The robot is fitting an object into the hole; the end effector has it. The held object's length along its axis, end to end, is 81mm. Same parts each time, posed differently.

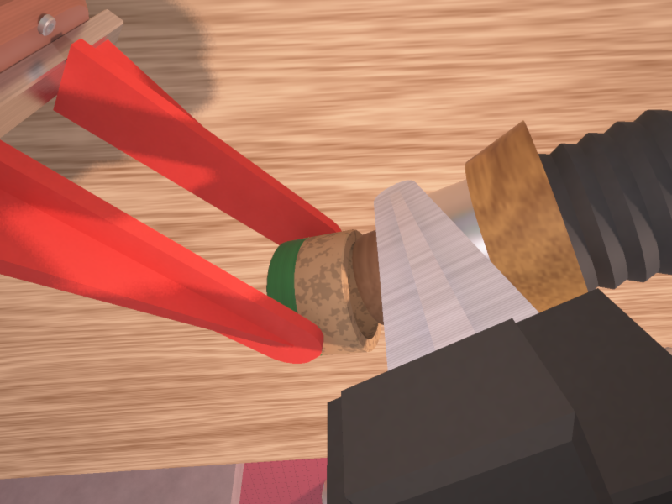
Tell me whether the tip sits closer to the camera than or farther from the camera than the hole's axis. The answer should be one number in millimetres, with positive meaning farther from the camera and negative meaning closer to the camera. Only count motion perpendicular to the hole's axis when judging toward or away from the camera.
3
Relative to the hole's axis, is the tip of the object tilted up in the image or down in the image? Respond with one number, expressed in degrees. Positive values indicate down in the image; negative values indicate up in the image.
8.7
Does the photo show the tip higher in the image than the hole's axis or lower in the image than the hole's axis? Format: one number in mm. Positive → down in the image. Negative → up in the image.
-2
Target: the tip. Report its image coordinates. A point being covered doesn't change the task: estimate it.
(375, 280)
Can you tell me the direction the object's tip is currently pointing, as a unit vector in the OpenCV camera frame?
[-0.85, 0.30, 0.44]
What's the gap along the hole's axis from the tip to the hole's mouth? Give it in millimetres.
3 mm

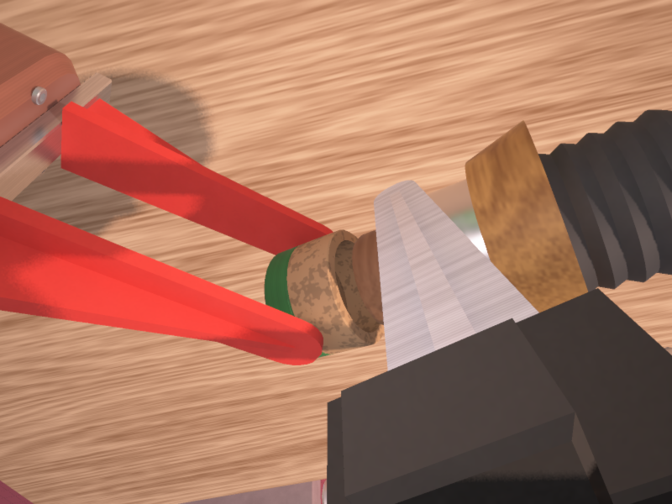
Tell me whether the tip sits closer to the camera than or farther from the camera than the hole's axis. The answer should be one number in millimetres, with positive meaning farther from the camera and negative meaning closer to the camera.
0
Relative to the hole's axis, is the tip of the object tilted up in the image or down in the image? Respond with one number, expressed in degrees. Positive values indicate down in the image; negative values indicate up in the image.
0.0
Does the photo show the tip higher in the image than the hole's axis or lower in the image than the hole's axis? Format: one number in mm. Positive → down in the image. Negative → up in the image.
0
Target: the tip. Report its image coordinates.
(375, 280)
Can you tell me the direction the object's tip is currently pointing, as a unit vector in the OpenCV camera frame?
[-0.85, 0.30, 0.44]
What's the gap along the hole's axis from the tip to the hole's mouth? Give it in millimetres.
5 mm

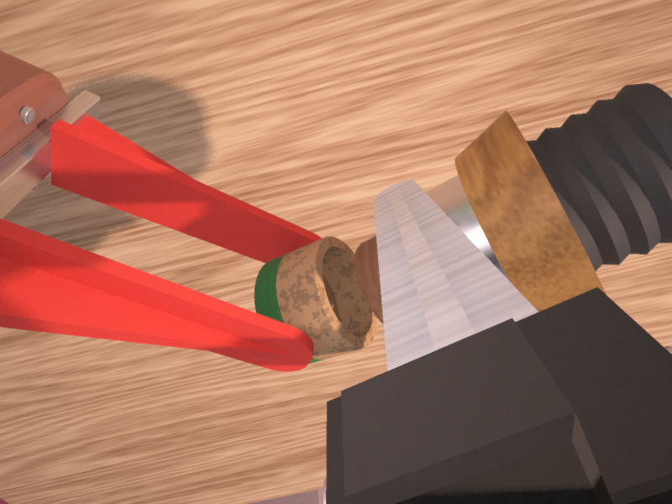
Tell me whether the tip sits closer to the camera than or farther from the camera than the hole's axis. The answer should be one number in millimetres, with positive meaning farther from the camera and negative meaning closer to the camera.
0
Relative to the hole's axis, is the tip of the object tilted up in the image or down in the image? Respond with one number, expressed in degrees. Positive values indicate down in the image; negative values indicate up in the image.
5.1
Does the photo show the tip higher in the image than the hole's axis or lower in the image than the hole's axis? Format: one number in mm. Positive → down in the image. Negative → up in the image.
2
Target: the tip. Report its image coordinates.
(379, 287)
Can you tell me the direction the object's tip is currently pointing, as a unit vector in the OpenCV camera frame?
[-0.81, 0.42, 0.42]
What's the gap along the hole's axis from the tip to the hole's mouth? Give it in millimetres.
10 mm

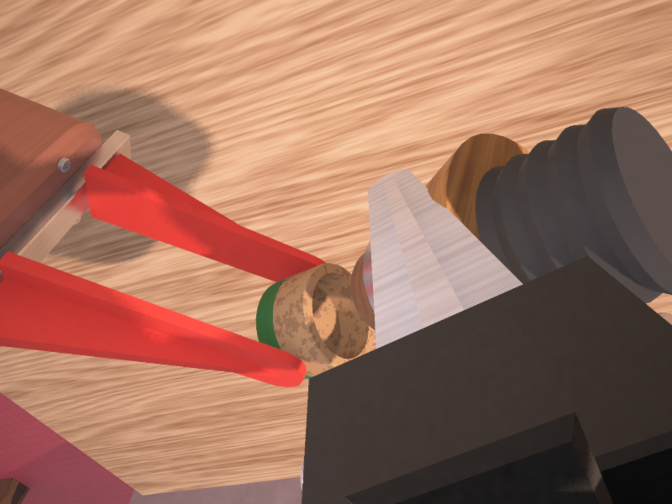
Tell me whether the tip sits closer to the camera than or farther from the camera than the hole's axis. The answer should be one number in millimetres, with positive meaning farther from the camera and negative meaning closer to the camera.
5
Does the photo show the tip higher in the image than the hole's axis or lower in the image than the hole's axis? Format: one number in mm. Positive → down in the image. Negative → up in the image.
-3
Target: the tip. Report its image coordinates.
(385, 292)
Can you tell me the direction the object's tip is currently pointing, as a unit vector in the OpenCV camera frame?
[-0.55, 0.30, 0.78]
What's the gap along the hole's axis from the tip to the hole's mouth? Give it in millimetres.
16 mm

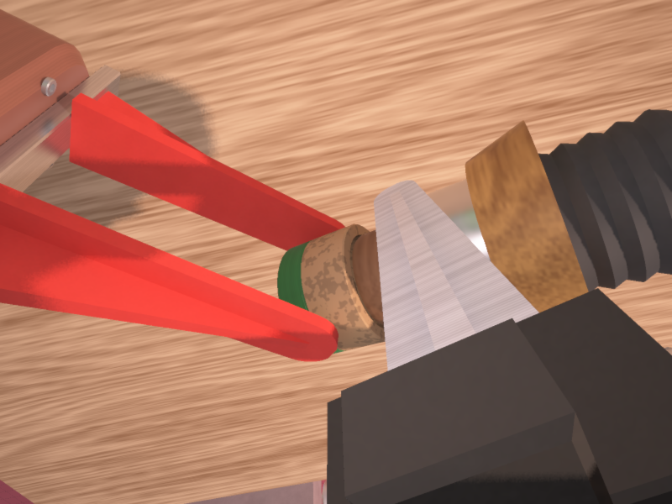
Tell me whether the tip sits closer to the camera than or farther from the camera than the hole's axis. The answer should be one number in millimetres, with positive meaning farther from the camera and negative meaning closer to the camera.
0
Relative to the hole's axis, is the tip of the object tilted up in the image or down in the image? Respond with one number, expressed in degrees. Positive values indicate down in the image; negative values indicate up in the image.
0.0
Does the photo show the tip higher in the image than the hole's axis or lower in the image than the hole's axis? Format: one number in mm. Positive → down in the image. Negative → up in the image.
0
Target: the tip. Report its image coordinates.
(375, 280)
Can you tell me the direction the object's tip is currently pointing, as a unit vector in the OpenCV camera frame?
[-0.85, 0.30, 0.44]
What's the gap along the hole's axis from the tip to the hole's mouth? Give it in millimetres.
0 mm

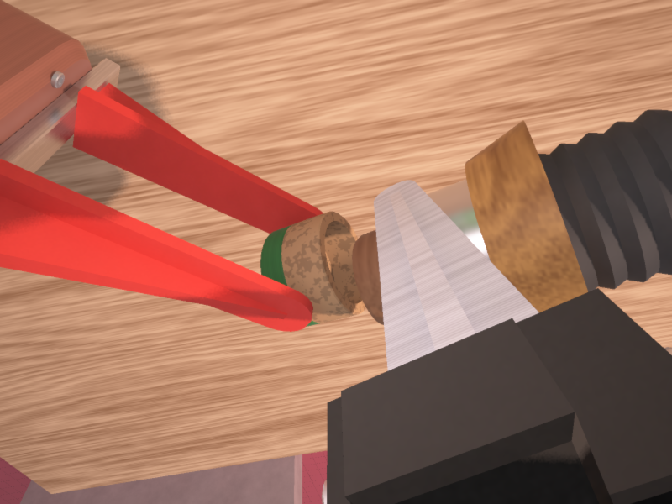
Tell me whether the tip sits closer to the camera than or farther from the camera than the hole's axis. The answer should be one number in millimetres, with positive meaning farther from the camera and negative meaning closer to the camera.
-13
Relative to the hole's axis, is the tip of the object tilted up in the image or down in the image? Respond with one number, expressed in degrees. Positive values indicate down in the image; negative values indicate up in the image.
2.1
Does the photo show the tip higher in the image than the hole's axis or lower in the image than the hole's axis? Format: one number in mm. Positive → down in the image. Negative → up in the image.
9
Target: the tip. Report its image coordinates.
(375, 280)
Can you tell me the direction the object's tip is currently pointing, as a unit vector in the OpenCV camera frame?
[-0.85, 0.30, 0.44]
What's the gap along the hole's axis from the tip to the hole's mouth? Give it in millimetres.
13 mm

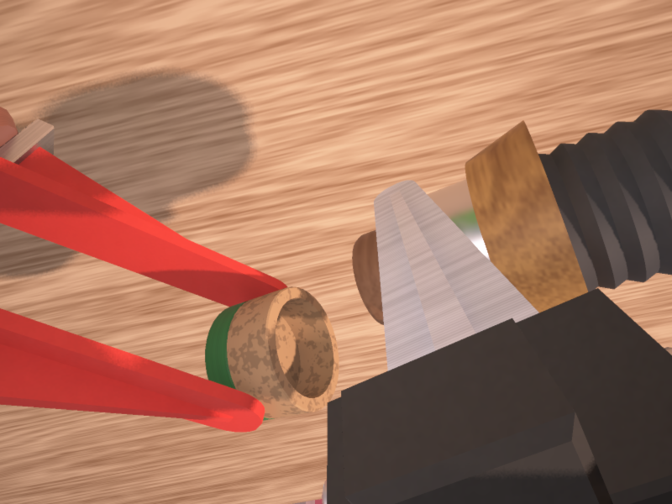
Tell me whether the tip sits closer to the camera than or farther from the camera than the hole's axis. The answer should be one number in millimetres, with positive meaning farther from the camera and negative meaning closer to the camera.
13
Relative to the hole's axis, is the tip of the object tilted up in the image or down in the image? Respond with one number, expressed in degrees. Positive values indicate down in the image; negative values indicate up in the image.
0.0
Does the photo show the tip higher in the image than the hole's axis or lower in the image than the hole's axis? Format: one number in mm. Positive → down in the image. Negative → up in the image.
-14
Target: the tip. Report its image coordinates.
(375, 280)
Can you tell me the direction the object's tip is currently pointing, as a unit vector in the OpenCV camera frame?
[-0.85, 0.30, 0.44]
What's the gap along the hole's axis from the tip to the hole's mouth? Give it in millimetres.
22 mm

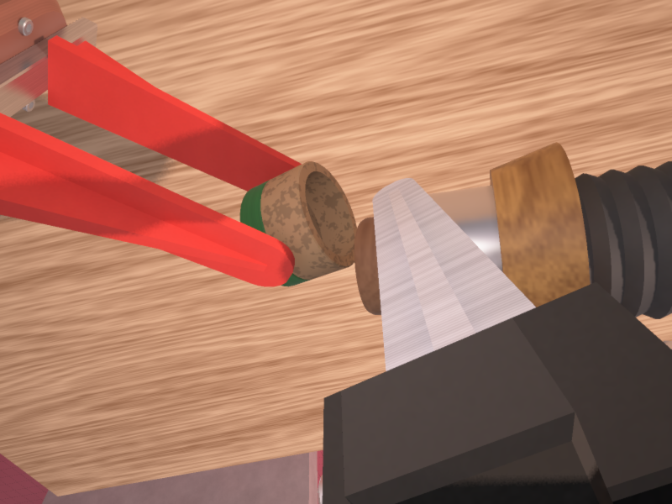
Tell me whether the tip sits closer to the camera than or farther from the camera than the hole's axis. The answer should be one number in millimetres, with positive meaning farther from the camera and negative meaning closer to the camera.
-9
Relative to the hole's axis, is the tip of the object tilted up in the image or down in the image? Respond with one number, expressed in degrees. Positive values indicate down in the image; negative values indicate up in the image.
-13.2
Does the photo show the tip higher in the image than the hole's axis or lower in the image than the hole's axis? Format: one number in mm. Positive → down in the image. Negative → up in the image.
20
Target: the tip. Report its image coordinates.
(368, 266)
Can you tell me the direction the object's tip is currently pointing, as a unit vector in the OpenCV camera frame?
[-0.94, 0.10, 0.33]
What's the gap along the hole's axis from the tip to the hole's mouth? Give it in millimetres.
10 mm
